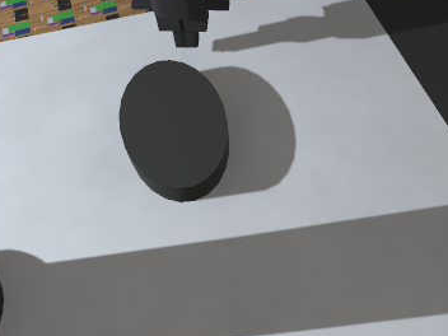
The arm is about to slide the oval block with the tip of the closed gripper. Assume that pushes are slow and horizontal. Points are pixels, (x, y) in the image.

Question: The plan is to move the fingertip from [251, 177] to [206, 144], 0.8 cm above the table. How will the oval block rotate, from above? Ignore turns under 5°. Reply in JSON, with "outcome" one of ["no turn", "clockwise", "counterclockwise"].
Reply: {"outcome": "no turn"}
